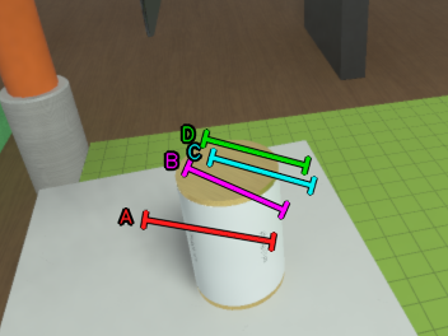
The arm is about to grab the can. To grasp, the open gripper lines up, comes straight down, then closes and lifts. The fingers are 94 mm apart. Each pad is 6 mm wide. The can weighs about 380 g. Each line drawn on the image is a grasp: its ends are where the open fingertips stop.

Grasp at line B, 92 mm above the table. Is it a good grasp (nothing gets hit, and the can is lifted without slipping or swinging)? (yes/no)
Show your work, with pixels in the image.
Open fingertips: (187, 167) and (283, 210)
Way in: clear.
The fingers overlap it by 18 mm from their tips.
Width at the pads: 73 mm
Once gripped, the pads press on it head-on.
Weight: about 380 g
Center of mass: (234, 224), 1 mm horizontally from the middle of where it's gripped
The pads can hold that.
Answer: yes
